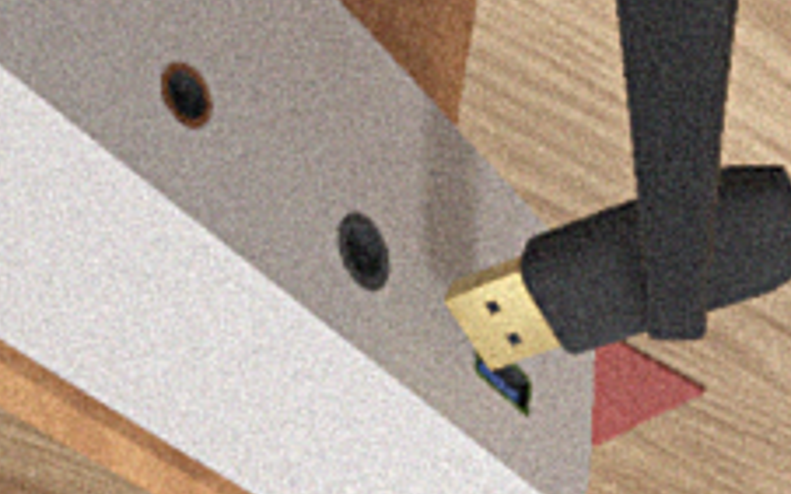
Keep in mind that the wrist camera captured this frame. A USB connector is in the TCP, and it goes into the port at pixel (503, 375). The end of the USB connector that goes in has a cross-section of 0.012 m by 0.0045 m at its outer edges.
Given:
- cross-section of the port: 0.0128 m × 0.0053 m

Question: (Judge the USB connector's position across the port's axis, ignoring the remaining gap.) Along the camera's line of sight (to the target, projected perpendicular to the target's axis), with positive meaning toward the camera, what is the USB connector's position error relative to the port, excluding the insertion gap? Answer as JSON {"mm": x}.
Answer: {"mm": 10.6}
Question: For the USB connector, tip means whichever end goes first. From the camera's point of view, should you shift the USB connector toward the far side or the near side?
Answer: The far side
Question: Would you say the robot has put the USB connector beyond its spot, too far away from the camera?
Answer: No
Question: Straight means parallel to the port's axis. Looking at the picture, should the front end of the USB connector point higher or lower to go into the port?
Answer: higher
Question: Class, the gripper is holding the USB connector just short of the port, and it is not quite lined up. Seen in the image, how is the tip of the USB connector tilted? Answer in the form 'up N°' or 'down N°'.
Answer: down 2°
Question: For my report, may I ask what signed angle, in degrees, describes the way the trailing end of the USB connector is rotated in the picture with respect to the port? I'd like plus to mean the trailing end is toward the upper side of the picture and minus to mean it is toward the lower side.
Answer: +2°
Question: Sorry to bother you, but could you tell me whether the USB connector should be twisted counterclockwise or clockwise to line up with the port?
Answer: Counterclockwise
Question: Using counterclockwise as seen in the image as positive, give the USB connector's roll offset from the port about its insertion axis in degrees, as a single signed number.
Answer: -21
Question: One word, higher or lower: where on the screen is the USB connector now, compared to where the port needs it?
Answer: higher
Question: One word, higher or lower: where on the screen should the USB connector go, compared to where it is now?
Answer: lower
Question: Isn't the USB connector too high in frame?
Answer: Yes
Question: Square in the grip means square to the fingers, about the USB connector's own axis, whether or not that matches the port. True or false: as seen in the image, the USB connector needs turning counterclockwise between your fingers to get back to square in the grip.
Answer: True
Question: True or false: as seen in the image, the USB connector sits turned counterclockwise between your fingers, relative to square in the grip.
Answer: False
